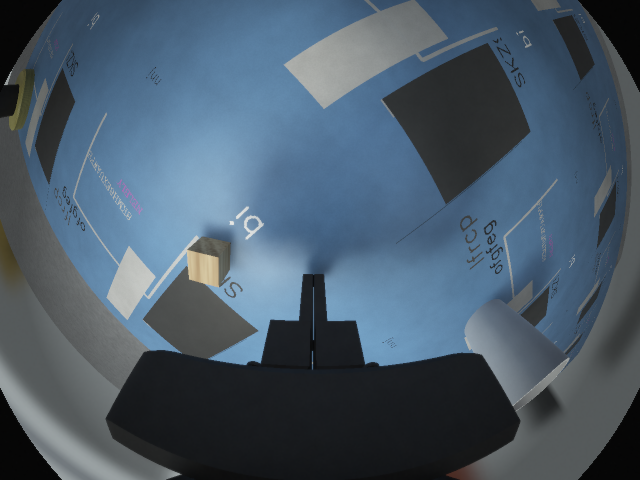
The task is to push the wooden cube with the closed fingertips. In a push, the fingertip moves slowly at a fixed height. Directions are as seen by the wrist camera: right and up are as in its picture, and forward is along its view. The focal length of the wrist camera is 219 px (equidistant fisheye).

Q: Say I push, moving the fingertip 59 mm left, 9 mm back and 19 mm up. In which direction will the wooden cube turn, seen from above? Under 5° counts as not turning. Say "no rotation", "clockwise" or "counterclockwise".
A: counterclockwise

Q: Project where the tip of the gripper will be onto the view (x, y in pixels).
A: [215, 248]

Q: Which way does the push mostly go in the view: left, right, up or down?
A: left

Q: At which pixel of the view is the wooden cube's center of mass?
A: [209, 260]

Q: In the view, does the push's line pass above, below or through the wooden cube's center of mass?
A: Above it
